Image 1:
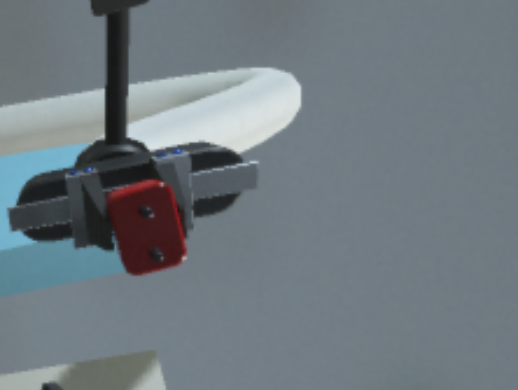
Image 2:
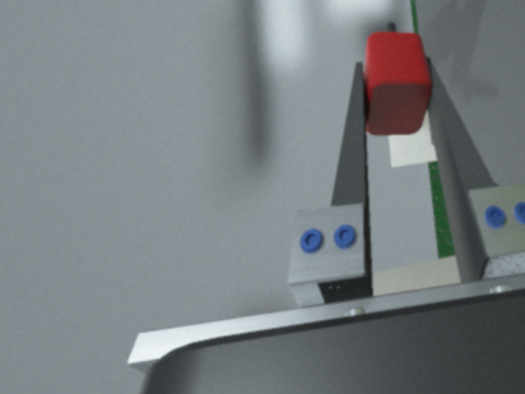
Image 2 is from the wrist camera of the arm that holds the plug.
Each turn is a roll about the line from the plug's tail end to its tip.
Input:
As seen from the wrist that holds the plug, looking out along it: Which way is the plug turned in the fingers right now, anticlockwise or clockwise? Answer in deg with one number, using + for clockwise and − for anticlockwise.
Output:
7
